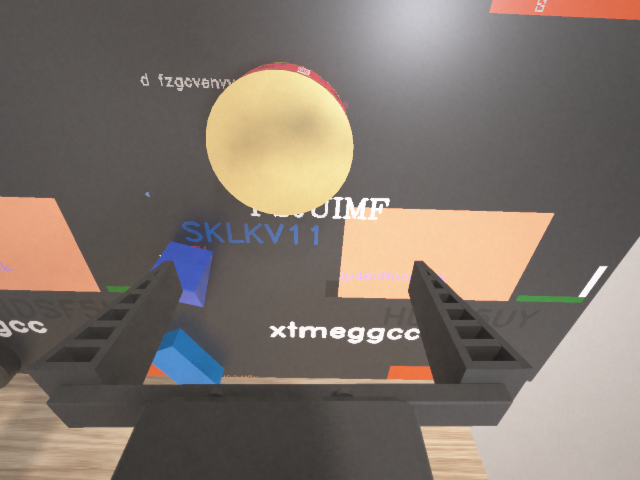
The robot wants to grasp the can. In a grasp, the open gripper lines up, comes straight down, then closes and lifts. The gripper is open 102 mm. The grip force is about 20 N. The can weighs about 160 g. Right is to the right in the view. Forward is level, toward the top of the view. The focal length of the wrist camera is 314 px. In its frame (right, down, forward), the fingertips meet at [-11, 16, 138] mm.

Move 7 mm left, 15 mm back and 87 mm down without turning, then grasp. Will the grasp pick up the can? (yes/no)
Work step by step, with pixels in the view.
Open fingertips: [220, 208] and [367, 208]
Their height above the table: 23 mm
Way in: clear.
The fingers overlap it by 12 mm from their tips.
They meet a corner or a slope.
That's too steep for friction to hold.
Answer: no

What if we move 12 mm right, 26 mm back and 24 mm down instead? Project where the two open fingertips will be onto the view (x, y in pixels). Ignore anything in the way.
[227, 283] and [413, 283]

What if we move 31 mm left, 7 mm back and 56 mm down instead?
[163, 221] and [334, 221]

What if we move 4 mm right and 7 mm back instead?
[190, 287] and [417, 287]

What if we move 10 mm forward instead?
[172, 258] and [414, 258]

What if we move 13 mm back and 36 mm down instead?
[207, 250] and [391, 250]

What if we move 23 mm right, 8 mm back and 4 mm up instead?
[232, 295] and [462, 295]

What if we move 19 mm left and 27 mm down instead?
[160, 241] and [361, 241]

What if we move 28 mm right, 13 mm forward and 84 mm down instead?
[265, 172] and [425, 173]
